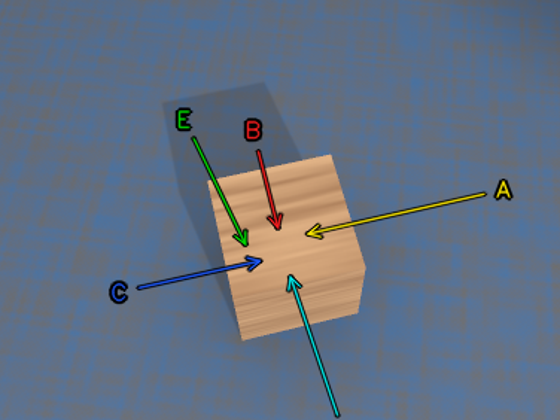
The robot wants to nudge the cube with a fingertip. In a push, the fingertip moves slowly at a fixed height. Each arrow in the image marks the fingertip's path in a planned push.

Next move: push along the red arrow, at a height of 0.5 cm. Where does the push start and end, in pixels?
From (258, 151) to (277, 227)

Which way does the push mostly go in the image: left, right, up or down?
down

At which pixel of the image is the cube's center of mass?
(285, 249)

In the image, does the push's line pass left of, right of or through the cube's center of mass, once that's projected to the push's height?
Through it

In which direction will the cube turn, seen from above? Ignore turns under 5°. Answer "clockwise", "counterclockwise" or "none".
none
